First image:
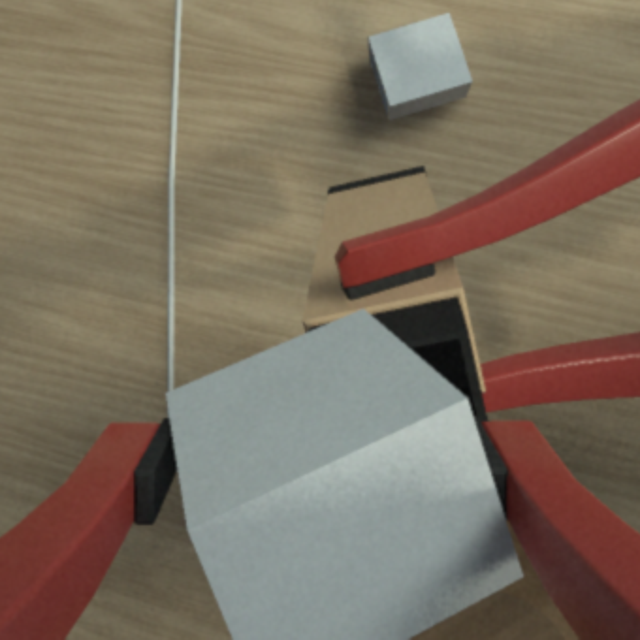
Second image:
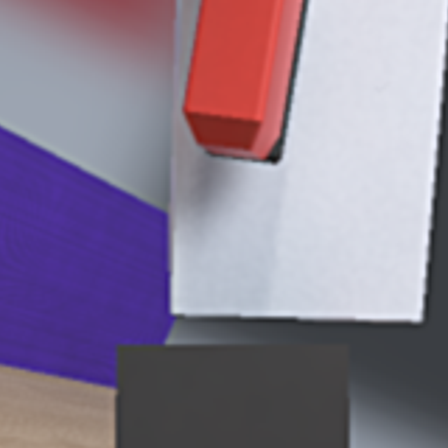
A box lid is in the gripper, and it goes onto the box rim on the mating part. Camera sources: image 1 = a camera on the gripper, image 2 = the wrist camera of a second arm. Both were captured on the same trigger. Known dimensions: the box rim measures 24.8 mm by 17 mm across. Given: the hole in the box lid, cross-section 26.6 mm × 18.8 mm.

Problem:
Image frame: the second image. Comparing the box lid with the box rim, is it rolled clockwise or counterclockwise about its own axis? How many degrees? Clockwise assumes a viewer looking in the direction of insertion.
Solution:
counterclockwise, 4 degrees
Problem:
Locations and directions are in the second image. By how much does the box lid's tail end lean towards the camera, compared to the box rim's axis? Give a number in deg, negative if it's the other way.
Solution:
20
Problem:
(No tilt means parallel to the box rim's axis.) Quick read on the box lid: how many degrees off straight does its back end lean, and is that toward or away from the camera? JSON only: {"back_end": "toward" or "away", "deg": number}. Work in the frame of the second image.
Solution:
{"back_end": "toward", "deg": 20}
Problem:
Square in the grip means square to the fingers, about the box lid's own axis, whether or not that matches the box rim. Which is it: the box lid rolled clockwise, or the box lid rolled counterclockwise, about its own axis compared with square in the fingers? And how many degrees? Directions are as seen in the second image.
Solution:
counterclockwise, 19 degrees
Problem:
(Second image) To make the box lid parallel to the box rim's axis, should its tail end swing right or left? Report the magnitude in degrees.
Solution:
left, 3 degrees
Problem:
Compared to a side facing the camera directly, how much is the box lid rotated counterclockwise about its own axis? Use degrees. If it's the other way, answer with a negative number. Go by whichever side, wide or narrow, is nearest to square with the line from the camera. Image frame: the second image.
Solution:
7
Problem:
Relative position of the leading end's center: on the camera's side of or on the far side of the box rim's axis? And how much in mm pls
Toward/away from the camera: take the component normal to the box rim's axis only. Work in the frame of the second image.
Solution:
far side, 14.4 mm
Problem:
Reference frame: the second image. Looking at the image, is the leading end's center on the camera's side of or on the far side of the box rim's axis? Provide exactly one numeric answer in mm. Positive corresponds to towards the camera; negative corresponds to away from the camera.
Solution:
-14.4
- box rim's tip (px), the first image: x=397, y=397
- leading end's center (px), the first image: x=292, y=416
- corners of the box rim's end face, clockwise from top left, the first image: x=303, y=363, x=468, y=329, x=490, y=432, x=330, y=461
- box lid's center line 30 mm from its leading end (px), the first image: x=357, y=537
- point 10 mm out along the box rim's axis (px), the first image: x=400, y=435
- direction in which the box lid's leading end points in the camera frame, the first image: [-0.27, -0.11, 0.96]
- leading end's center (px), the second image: x=279, y=278
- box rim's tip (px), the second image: x=232, y=351
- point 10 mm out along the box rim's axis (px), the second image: x=232, y=233
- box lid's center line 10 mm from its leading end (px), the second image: x=284, y=177
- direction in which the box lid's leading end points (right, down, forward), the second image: [-0.04, 0.97, 0.24]
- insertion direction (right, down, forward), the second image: [0.00, 0.99, -0.10]
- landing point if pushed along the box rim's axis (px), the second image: x=279, y=356
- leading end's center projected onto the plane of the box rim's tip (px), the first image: x=297, y=388
